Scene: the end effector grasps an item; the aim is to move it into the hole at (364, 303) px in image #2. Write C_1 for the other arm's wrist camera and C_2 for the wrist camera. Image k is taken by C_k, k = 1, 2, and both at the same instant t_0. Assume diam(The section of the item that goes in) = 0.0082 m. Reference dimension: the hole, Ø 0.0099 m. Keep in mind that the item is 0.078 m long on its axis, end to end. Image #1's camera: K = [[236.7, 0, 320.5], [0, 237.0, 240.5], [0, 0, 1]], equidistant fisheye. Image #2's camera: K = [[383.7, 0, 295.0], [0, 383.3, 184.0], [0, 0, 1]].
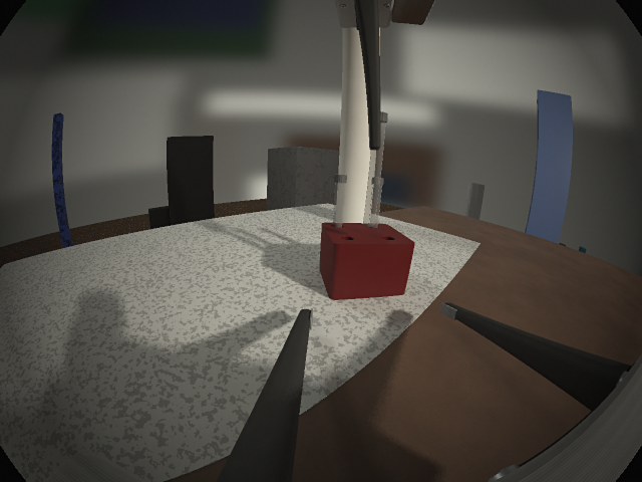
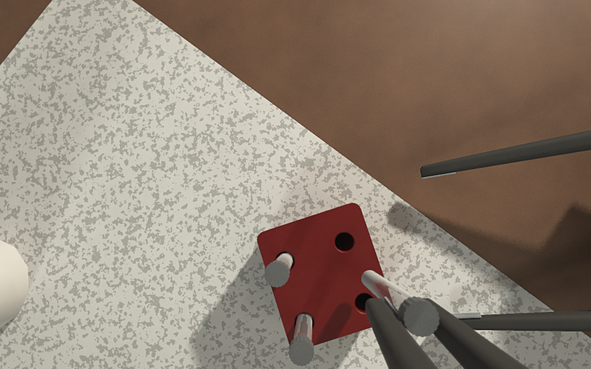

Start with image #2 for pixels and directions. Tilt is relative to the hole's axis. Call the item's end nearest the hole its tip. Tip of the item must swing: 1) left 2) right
2
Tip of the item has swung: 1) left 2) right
1
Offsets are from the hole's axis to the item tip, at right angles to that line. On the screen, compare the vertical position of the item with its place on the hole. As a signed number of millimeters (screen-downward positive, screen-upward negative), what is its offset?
-14.4 mm
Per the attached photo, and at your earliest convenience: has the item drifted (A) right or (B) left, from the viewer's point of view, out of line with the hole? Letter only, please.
A
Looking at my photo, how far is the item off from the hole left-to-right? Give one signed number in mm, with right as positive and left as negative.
+1.0 mm
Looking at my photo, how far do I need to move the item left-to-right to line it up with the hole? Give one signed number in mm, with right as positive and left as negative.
-1.0 mm
